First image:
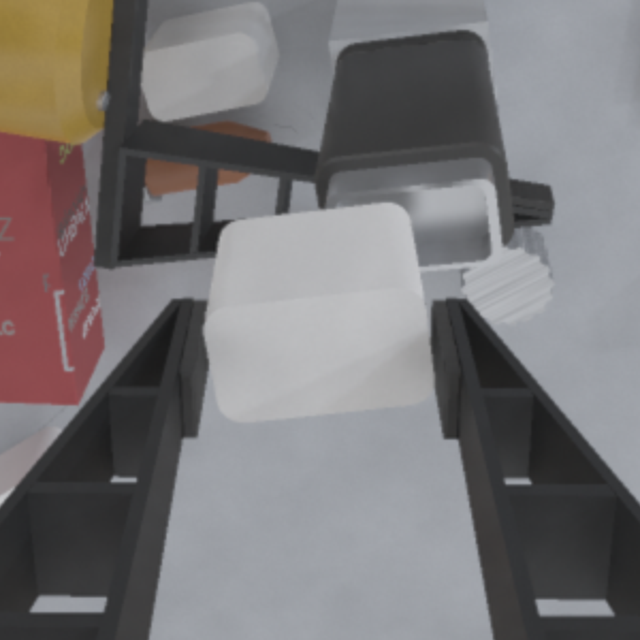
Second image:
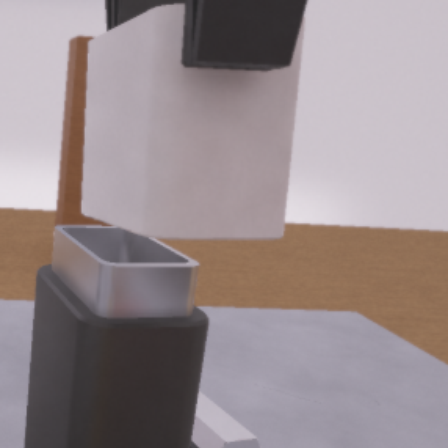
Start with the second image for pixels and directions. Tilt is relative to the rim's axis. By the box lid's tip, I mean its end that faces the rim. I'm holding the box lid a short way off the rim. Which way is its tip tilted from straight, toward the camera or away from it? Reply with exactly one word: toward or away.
toward
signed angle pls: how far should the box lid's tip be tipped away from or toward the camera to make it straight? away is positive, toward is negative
+4.2°
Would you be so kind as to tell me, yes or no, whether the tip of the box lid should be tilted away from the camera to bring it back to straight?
Yes
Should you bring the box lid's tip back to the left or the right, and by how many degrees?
The left, 3.1°
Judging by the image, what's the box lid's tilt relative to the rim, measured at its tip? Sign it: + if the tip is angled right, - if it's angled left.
3.1°
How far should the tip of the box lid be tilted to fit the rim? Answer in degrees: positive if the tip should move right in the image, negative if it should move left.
-3.1°
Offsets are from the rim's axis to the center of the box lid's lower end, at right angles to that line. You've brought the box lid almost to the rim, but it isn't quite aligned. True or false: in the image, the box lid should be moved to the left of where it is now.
True
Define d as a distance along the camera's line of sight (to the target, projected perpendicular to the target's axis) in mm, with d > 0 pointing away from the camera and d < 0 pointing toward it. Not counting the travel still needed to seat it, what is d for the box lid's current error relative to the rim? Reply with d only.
-15
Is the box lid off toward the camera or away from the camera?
toward the camera
